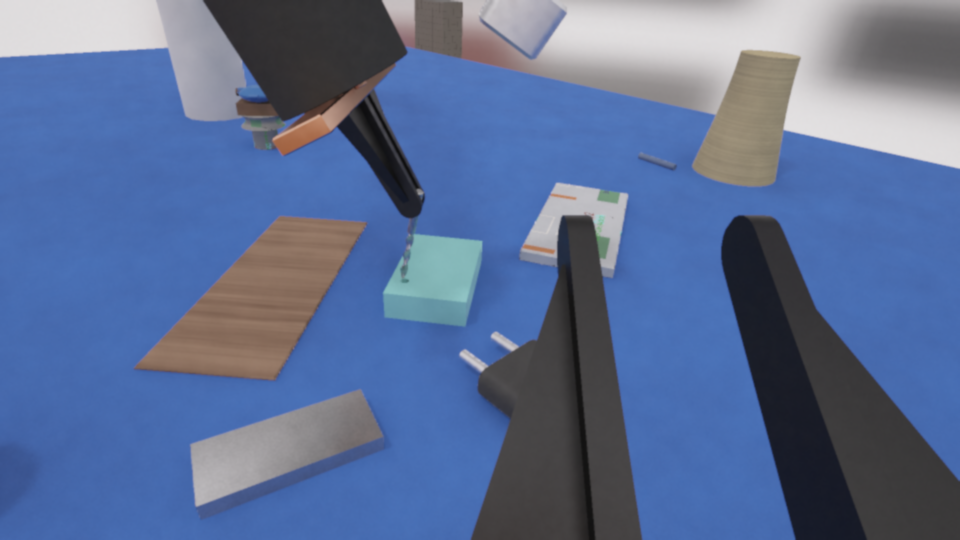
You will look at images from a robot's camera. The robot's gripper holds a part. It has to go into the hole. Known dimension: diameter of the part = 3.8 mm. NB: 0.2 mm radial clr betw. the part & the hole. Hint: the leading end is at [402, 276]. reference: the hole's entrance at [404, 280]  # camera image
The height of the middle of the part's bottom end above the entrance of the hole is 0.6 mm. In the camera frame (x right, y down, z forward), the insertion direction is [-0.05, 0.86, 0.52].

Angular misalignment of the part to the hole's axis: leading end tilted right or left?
left

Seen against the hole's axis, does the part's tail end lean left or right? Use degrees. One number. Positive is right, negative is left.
9.3

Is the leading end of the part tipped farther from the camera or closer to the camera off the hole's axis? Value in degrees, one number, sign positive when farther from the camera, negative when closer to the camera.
12.8

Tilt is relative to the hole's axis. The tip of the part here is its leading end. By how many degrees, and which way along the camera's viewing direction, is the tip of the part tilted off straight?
12.8° away from the camera

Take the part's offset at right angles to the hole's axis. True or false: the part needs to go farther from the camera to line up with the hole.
False

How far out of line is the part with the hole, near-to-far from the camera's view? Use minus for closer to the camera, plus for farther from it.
+4 mm
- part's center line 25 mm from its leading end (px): [409, 238]
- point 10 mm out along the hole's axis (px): [404, 263]
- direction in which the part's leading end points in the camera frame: [-0.24, 0.72, 0.66]
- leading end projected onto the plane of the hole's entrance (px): [402, 277]
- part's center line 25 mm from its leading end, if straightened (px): [401, 231]
